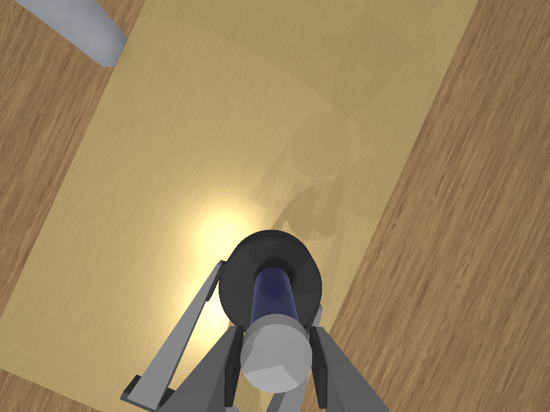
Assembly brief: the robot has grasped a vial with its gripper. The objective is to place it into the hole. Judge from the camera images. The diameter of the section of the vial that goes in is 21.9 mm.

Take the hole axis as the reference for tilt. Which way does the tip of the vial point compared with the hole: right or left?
Left

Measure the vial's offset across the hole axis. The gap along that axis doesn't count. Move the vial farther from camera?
No

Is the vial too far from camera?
Yes

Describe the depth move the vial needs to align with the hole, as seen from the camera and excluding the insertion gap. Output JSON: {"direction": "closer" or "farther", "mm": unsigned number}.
{"direction": "closer", "mm": 2.3}

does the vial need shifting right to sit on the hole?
yes

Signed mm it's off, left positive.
1.8 mm

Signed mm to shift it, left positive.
-1.8 mm
